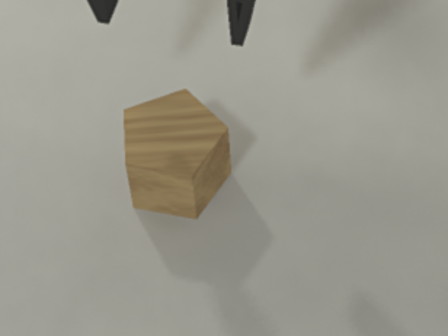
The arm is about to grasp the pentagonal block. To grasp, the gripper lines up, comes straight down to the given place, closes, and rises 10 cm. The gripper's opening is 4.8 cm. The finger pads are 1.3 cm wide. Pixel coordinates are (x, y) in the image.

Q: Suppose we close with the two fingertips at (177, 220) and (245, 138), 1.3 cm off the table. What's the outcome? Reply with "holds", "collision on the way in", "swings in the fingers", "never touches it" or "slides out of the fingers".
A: holds
